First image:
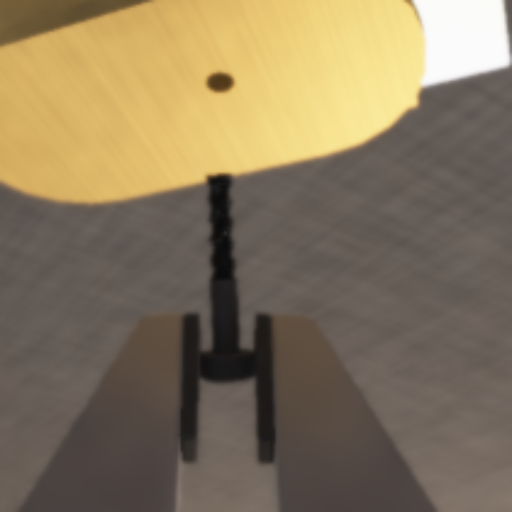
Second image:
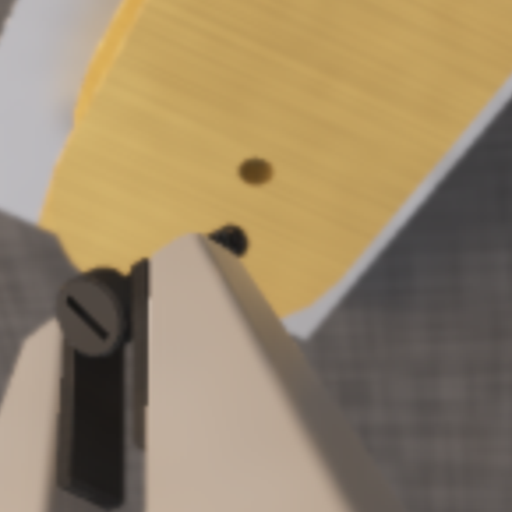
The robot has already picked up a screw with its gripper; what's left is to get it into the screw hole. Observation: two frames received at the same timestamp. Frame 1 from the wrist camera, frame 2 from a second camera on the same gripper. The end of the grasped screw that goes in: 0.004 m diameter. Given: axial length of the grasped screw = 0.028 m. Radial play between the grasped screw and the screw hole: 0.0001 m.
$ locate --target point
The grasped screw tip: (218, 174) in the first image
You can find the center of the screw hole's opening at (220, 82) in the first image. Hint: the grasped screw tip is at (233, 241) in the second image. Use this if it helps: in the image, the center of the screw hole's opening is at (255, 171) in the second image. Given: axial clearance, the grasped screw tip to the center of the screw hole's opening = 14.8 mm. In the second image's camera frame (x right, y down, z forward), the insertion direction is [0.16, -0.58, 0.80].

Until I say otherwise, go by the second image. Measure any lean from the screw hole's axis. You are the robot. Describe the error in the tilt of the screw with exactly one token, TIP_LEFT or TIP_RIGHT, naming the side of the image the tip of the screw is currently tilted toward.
TIP_RIGHT

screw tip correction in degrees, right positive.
-26

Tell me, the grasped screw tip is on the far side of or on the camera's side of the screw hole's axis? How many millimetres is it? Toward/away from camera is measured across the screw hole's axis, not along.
Camera's side, 2.0 mm

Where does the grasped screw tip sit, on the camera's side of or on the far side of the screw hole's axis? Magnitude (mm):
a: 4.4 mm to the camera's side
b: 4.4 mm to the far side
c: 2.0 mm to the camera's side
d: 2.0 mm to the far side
c

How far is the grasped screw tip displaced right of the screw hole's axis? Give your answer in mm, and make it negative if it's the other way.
-1.9

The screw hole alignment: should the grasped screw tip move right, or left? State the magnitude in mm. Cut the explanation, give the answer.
Right, 1.9 mm

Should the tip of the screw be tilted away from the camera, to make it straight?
No

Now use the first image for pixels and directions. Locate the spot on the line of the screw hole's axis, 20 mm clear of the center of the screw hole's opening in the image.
(219, 192)

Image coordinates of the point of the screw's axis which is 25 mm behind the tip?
(226, 356)

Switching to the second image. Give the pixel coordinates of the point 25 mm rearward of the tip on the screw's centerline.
(106, 307)

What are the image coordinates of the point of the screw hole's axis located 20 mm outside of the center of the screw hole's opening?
(247, 289)

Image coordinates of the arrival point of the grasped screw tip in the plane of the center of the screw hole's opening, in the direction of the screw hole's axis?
(240, 157)

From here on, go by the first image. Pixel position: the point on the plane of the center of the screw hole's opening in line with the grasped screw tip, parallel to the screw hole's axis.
(219, 95)

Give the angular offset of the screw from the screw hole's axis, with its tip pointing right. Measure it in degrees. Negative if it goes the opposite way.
-3

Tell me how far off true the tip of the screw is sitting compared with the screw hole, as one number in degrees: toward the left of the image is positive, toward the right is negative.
3°

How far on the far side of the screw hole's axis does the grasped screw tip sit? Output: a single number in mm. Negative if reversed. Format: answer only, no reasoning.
2.7

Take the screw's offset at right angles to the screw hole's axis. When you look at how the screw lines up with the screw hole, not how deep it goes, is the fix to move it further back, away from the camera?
No
